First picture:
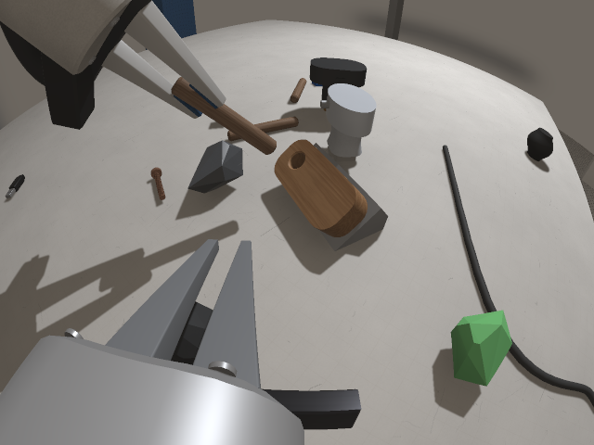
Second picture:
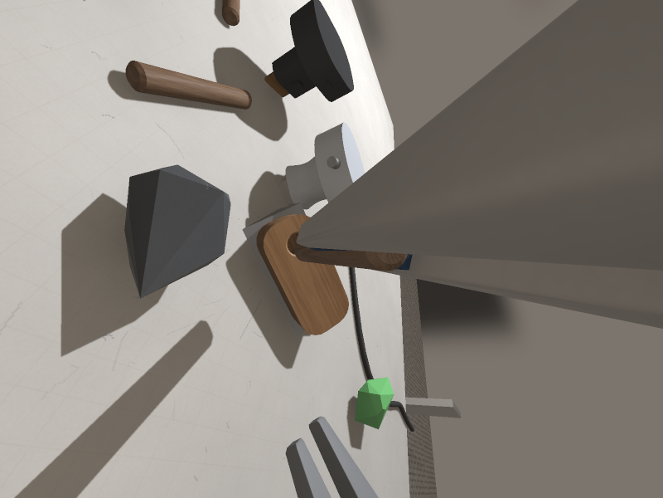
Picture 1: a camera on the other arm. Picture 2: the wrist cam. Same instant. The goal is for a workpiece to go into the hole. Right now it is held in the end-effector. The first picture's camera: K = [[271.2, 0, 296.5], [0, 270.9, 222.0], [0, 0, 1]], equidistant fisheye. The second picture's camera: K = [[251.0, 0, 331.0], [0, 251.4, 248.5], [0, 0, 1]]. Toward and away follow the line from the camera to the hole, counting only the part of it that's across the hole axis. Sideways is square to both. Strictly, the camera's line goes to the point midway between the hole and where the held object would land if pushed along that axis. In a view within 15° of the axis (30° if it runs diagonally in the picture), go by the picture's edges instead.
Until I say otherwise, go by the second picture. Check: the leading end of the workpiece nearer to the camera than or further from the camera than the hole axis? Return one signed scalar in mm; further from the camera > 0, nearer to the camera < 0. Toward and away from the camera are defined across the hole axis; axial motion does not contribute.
-4
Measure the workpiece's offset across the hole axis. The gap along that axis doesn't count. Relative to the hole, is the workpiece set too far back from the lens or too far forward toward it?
Too far forward toward the lens, 4 mm.
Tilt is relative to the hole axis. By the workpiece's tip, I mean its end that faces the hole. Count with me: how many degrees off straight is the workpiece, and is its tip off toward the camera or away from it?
9 degrees, away from the camera.
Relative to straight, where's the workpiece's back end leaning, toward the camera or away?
It's leaning toward the camera.
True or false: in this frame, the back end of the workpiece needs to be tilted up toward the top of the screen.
False
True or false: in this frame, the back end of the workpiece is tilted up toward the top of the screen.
True
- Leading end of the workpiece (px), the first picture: (272, 148)
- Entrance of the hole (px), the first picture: (296, 160)
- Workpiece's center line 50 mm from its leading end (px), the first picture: (205, 103)
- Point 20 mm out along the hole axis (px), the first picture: (278, 145)
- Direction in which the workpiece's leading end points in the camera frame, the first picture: [0.66, 0.36, 0.66]
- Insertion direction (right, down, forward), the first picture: [0.55, 0.29, 0.78]
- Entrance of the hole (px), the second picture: (298, 244)
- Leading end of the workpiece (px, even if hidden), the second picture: (304, 250)
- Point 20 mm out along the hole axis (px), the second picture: (312, 248)
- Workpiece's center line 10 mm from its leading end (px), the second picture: (310, 249)
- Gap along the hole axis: 21 mm
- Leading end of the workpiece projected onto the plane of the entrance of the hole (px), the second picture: (290, 245)
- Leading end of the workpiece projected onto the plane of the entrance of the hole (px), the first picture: (291, 163)
